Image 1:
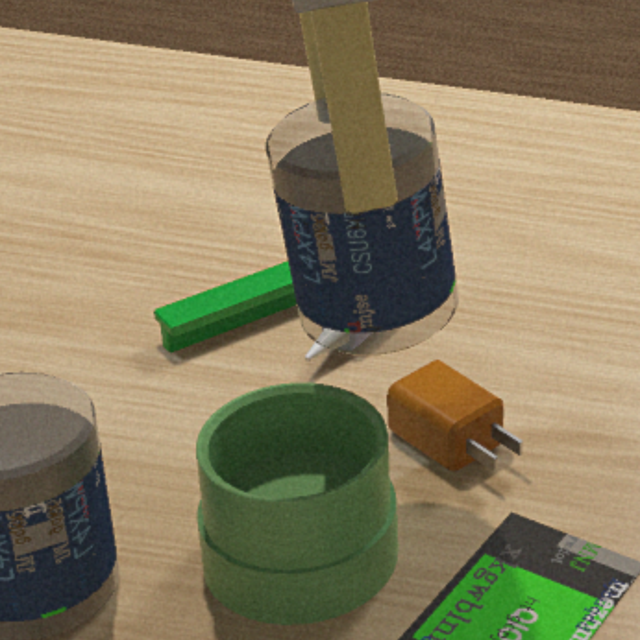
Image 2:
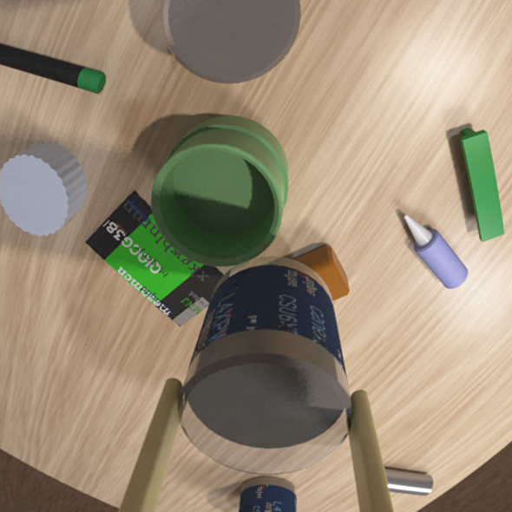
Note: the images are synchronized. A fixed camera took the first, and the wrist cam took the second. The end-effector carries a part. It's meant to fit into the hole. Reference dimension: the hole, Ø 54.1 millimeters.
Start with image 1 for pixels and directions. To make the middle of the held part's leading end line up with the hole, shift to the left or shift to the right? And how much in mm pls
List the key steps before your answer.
Leading end at (380,311), hole at (292,438)
Gap along the axis ≈ 26.0 mm
Pushed straight in, it lands at (382,372)
Its miss has a component of 93.6 px to the right
Scale that way ≈ 3.04 px/mm
Offset = 93.6 / 3.04 = 30.8 mm
Answer: 30.8 mm left
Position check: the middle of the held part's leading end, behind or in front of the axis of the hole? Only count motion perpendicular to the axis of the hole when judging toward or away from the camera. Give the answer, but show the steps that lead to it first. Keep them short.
Image 1: leading end at (380,311), hole at (292,438)
Image 2: leading end at (271,309), hole at (215,209)
Let g be the gap along the axis, d the offset away from image 1's camera, and s the offset to the right in image 1
s ≈ 30.8 mm
In image 1 it looks 40.0 mm out along the axis: 0.78 g + 0.63 d - 0.02 s = 40.0
In image 2 it looks 38.9 mm across the axis (right is positive): 0.97 d + 0.24 s = 38.9
Solving: g = 25.8 mm, d = 32.5 mm
Answer: Behind
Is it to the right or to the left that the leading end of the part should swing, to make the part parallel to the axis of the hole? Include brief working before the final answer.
Leading end at (380,311)
30 mm back along its center line: (367,237)
If it were straight, that would be at (377,236)
The difference has a component of 9.8 px to the left
At about 3.1 px/mm, that's 9.8 / 3.1 = 3.2 mm
Its tail end leans asin(3.2 / 30) = 6° that way, so its leading end points to the right
Answer: Left
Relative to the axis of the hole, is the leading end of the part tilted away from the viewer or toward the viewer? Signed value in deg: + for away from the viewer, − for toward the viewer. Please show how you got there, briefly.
Leading end at (380,311)
30 mm back along its center line: (367,237)
If it were straight, that would be at (377,236)
The difference has a component of 0.1 px toward the viewer
At about 1.64 px/mm, that's 0.1 / 1.64 = 0.1 mm
Its tail end leans asin(0.1 / 30) = 0° that way
Answer: 0
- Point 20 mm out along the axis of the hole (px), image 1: (289,390)
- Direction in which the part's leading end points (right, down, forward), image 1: [0.04, 0.83, 0.56]
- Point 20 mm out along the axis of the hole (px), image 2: (207,228)
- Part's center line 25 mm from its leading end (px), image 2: (269,342)
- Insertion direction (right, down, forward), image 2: [0.04, -0.33, 0.94]
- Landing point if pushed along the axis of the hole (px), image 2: (274,277)
